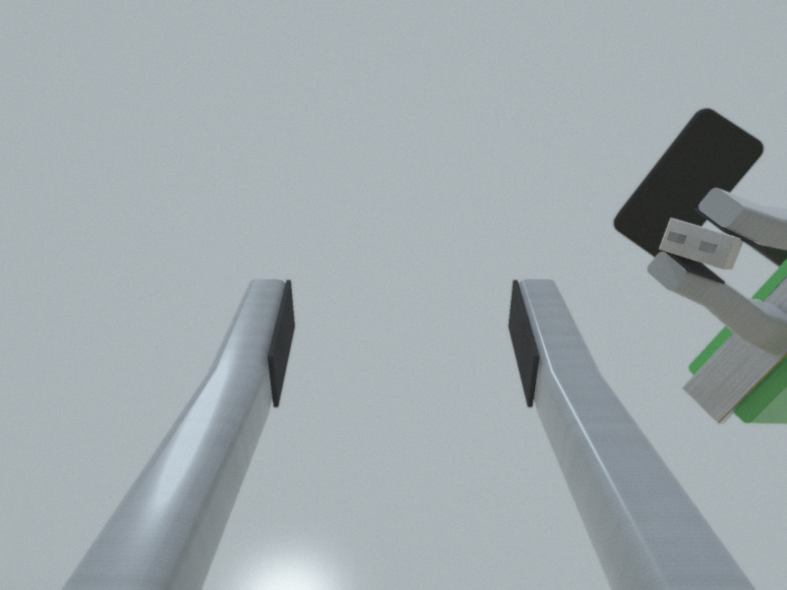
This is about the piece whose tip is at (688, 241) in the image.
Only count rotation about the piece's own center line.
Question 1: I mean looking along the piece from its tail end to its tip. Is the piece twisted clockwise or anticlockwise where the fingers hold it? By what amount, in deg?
clockwise, 19.5 degrees
